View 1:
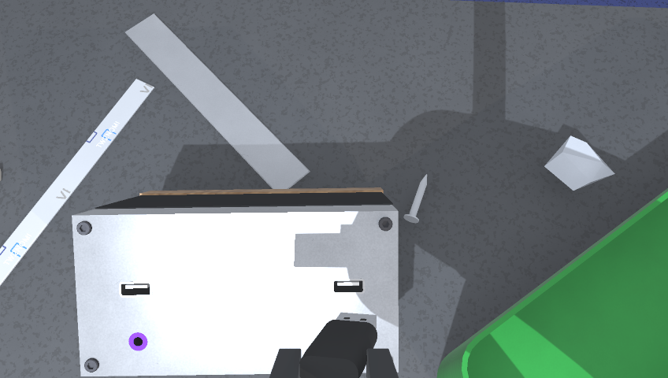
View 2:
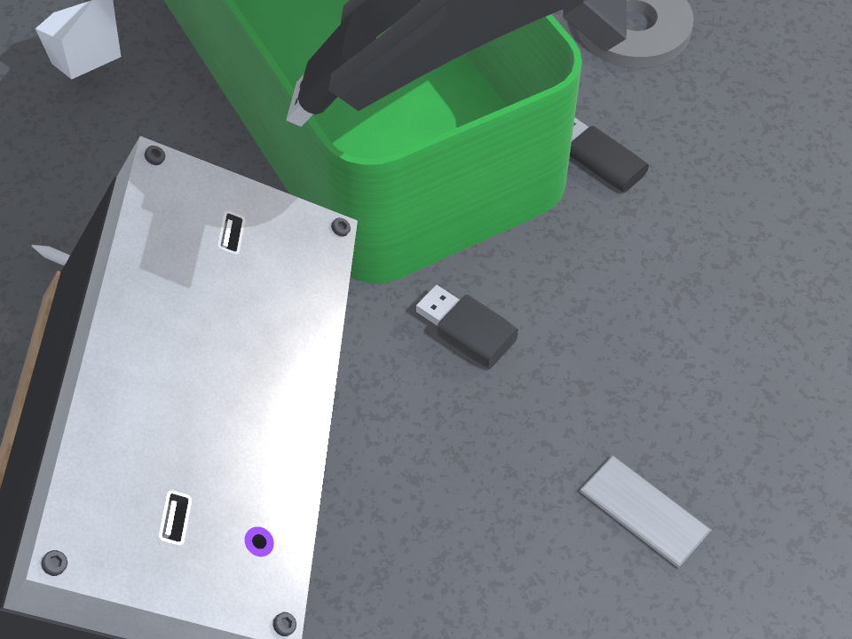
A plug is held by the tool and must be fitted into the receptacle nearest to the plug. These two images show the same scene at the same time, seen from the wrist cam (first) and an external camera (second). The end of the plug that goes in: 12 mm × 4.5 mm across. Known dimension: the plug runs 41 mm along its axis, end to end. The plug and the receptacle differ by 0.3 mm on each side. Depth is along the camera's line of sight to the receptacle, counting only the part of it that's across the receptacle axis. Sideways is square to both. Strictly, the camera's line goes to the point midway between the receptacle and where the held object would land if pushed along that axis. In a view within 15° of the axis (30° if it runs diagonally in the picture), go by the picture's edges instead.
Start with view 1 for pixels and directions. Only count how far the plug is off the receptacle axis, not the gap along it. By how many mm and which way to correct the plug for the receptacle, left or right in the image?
1.6 mm left
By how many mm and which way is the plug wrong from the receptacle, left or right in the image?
1.6 mm right
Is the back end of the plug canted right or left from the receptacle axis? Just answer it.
Left
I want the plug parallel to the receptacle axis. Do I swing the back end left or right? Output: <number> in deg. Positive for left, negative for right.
-14
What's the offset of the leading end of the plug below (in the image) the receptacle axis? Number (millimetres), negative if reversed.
-5.1
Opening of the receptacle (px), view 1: [348, 286]
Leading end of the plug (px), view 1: [358, 320]
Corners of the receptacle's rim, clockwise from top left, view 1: [334, 280], [362, 280], [362, 291], [334, 292]
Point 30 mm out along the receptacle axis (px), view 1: [350, 307]
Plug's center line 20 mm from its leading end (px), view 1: [345, 342]
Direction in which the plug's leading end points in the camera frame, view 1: [0.23, -0.08, 0.97]
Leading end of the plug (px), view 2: [298, 104]
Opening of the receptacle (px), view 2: [231, 232]
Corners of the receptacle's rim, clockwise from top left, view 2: [227, 212], [242, 218], [236, 252], [220, 246]
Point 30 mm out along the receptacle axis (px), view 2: [271, 177]
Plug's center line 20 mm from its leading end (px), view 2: [327, 73]
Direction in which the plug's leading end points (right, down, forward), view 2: [-0.44, 0.25, 0.86]
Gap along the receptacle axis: 60.0 mm
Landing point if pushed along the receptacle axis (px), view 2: [216, 221]
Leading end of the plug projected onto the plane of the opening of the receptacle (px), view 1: [352, 274]
